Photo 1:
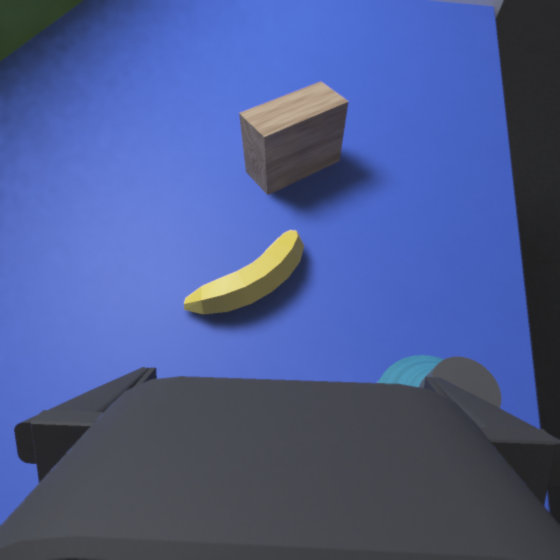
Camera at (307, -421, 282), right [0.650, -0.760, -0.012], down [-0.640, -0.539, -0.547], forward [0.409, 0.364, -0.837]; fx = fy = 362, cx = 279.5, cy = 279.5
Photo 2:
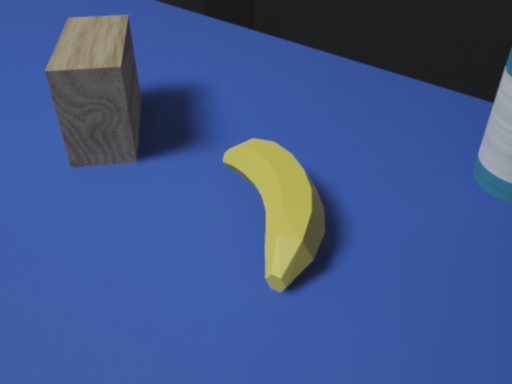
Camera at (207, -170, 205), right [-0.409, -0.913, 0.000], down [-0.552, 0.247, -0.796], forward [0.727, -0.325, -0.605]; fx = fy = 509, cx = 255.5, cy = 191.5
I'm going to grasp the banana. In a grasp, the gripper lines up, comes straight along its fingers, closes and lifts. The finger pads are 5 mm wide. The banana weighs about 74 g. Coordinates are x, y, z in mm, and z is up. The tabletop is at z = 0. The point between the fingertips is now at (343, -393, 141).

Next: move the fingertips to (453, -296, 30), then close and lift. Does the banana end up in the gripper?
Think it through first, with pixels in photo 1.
Open fingertips: (224, 251) and (344, 254)
Their height above the table: 30 mm
Way in: clear.
The fingers overlap it by 2 mm from their tips.
They meet a corner or a slope.
That's too steep for friction to hold.
Answer: No
